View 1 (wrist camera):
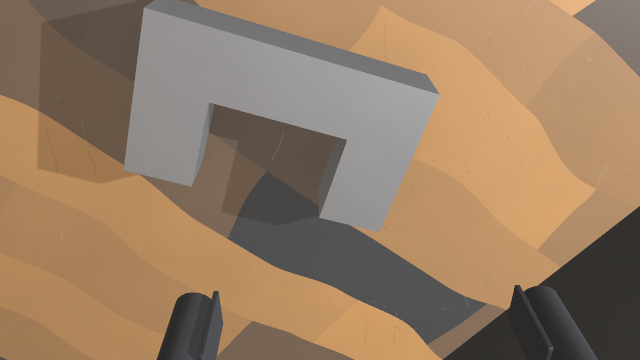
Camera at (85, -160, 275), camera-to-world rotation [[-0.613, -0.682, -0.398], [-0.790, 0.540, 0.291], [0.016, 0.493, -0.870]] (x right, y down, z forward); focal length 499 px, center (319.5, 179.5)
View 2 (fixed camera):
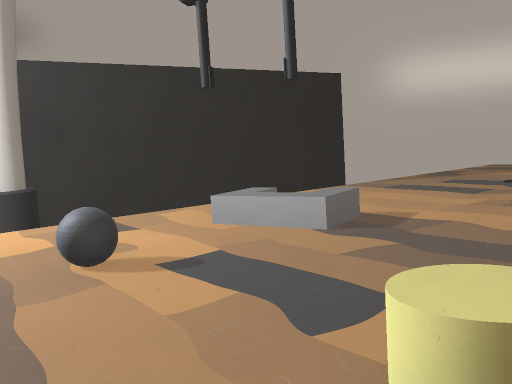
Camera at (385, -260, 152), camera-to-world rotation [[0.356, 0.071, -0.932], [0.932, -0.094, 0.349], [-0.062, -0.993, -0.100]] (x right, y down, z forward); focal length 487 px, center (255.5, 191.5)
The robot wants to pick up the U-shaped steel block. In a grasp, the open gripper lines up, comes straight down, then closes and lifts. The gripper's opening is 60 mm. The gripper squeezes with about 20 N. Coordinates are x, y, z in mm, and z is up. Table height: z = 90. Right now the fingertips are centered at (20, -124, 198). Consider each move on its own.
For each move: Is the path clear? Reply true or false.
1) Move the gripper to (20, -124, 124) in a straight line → true
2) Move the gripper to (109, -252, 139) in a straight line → true
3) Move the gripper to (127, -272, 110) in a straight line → true
